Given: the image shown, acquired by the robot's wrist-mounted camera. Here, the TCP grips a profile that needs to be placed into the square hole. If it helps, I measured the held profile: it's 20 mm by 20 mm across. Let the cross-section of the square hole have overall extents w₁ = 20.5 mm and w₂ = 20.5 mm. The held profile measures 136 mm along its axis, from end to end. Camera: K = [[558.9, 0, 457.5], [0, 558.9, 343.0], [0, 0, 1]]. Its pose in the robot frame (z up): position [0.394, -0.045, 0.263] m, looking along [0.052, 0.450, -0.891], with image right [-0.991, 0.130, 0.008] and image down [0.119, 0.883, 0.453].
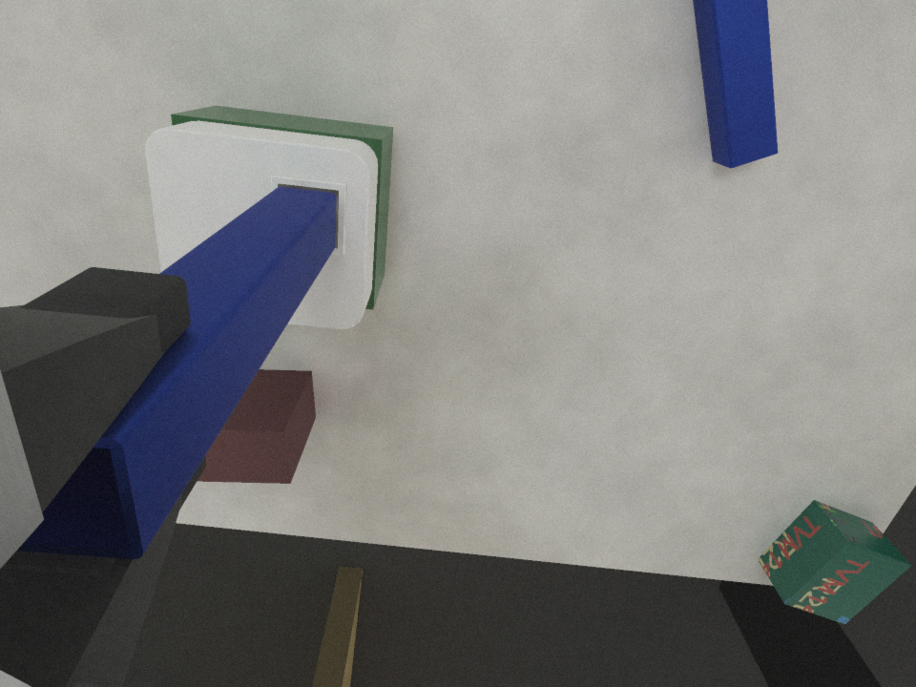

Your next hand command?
It's lined up and straight, so guide it straight in.
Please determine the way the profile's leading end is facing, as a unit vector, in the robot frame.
[0.00, 0.00, -1.00]
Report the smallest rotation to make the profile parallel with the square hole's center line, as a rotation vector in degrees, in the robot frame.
[0, 0, 0]
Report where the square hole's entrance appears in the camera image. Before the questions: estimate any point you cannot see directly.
(308, 216)
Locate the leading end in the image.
(306, 219)
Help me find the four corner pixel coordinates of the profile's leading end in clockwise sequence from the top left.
(275, 186), (336, 193), (335, 250), (277, 244)
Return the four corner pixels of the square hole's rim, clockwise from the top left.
(277, 183), (338, 190), (337, 248), (279, 242)
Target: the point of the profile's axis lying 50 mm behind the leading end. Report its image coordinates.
(261, 268)
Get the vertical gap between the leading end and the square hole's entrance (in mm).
3.3 mm
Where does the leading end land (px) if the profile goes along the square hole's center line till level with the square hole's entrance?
(308, 216)
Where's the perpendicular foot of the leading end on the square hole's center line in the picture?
(306, 219)
